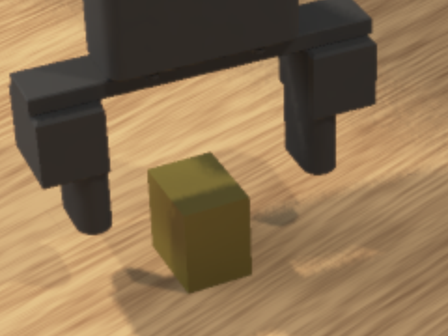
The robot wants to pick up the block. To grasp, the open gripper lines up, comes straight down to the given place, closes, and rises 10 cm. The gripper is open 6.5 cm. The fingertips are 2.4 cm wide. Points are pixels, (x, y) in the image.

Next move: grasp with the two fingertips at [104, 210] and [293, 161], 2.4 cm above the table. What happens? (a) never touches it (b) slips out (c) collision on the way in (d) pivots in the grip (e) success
e
